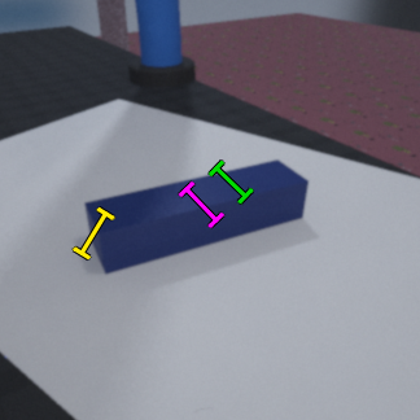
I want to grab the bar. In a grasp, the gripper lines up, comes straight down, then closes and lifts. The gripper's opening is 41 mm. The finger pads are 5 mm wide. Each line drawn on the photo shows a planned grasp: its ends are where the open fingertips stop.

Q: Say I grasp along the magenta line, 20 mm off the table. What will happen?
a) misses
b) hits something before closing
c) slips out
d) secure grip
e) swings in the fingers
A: d
